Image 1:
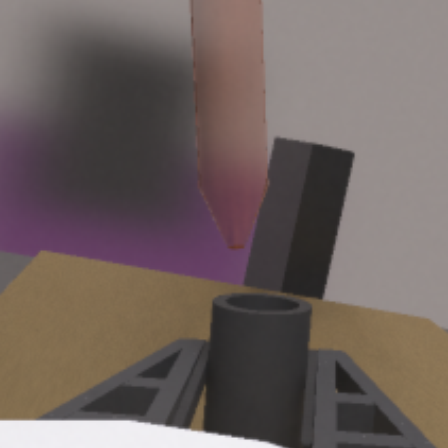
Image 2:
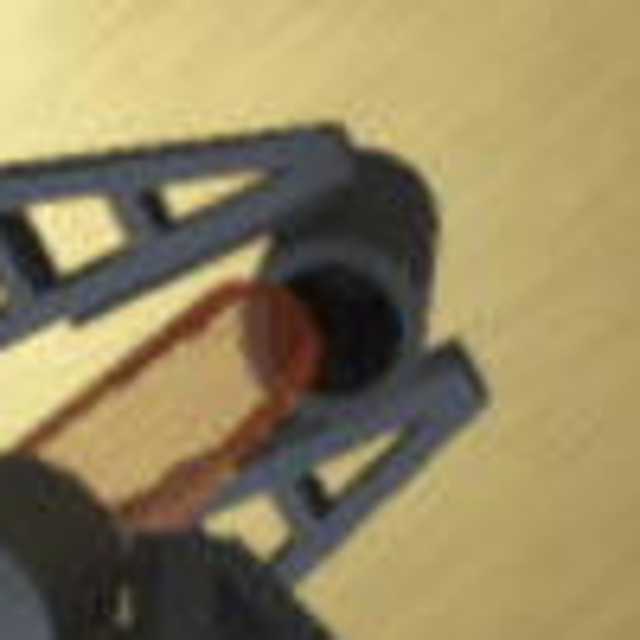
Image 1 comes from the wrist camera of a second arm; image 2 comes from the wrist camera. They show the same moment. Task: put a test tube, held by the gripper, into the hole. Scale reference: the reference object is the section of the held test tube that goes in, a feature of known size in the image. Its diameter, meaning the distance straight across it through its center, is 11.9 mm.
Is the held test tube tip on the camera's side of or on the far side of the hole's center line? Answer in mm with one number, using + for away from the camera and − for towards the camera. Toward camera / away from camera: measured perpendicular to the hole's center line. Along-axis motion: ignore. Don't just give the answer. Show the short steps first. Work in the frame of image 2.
Image 2: tip at (277, 320), hole at (332, 331)
Image 1: tip at (236, 247), hole at (262, 302)
Let g be the gap along the axis, d the offset away from image 2's camera, and s the offset to the right in image 2
s ≈ -5.1 mm
In image 2 it looks 0.3 mm out along the axis: 0.28 g + 0.96 d + 0.04 s = 0.3
In image 1 it looks 9.2 mm out along the axis: 0.98 g - 0.15 d + 0.13 s = 9.2
Solving: g = 9.7 mm, d = -2.3 mm
Final answer: -2.3
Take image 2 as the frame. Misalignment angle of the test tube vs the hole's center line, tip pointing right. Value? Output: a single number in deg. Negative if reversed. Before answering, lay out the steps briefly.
Tip at (277, 320)
50 mm back along its center line: (116, 471)
If it were straight, that would be at (209, 512)
The difference has a component of 101.2 px left
At about 14.5 px/mm, that's 101.2 / 14.5 = 7.0 mm
Its back end leans asin(7.0 / 50) = 8° that way, so its tip points right
Final answer: 8
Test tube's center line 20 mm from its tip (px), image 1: (231, 132)
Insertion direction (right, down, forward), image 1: [-0.08, 1.00, 0.04]
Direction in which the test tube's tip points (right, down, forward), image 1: [0.02, 0.99, 0.13]
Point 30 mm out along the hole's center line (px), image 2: (306, 431)
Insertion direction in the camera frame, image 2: [0.13, -0.13, 0.98]
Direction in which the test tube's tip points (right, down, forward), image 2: [0.26, -0.08, 0.96]
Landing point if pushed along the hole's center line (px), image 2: (287, 292)
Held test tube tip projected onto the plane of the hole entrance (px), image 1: (232, 302)
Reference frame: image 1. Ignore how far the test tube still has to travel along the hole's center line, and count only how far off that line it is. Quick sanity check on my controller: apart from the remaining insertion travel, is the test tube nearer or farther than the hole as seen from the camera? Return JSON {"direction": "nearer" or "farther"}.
{"direction": "nearer"}
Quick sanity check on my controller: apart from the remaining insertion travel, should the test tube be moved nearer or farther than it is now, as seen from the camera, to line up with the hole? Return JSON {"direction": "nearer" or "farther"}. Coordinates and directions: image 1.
{"direction": "farther"}
